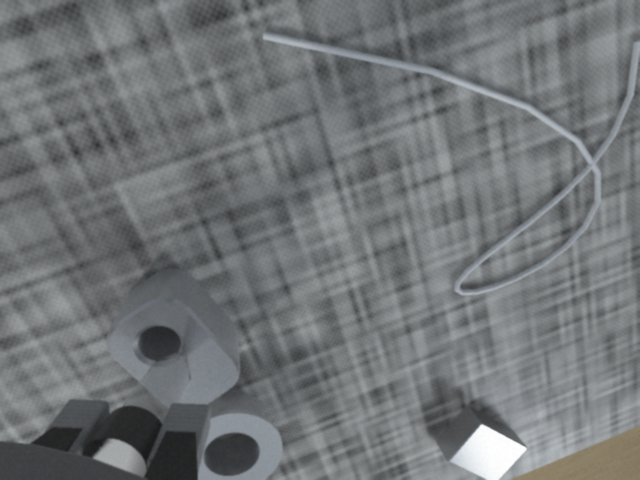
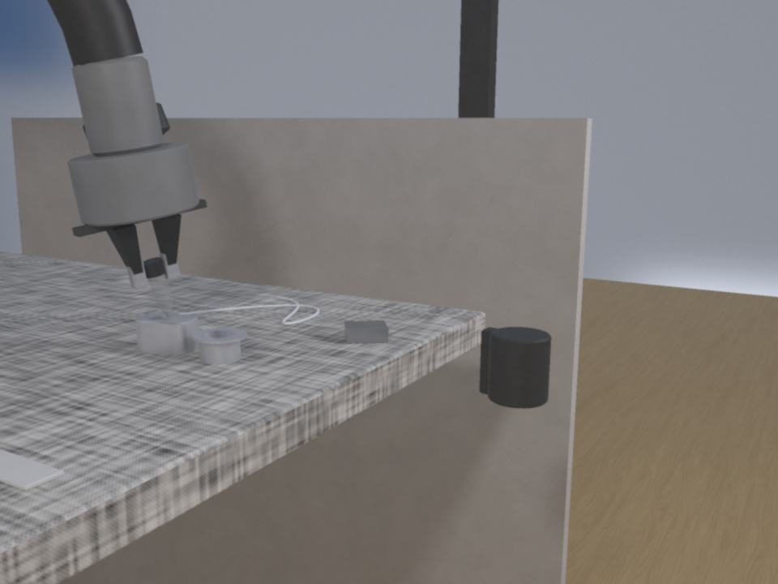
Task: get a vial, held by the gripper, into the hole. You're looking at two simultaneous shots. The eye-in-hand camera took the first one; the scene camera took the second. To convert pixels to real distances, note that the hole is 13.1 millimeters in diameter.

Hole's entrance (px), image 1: (159, 346)
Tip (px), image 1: (183, 354)
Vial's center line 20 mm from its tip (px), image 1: (158, 395)
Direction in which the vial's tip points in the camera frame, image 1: [0.08, -0.33, 0.94]
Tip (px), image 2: (169, 316)
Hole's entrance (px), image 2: (157, 317)
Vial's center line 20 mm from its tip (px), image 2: (161, 291)
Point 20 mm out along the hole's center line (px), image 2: (156, 291)
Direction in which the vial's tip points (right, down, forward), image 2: [0.20, 0.92, 0.35]
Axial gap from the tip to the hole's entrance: 0.6 mm
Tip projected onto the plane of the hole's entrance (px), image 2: (169, 316)
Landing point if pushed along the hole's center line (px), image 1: (183, 353)
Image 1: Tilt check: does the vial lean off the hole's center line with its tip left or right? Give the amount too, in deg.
15 degrees right
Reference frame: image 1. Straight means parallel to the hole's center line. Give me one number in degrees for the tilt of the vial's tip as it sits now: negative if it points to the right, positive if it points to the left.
-15°
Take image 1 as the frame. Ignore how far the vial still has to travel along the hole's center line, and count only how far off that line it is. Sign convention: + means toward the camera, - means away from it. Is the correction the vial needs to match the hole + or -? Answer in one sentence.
The correction is +.
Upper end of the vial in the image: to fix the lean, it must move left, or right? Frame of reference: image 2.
right
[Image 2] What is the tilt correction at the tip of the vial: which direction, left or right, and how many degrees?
Left, 14°
